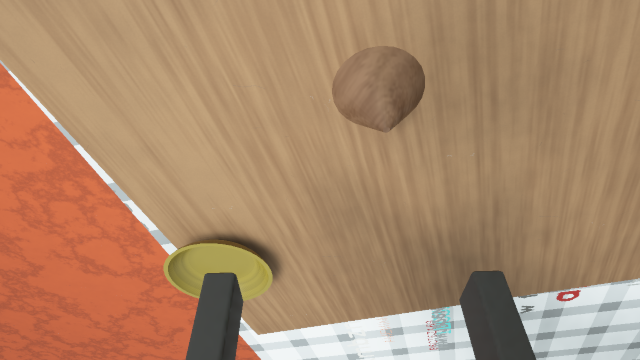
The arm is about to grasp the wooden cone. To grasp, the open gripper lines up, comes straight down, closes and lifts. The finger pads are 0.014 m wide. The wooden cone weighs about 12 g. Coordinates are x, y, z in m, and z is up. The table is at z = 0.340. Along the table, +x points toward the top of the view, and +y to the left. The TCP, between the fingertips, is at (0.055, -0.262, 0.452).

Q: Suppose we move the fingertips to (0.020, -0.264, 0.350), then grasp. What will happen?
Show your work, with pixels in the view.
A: Open fingertips: (277, 154) and (402, 154)
Their height above the table: 0.010 m
Way in: clear.
Between the pads: nothing. They close 0.010 m to the side of it.
Answer: The fingers miss it, and close on air.
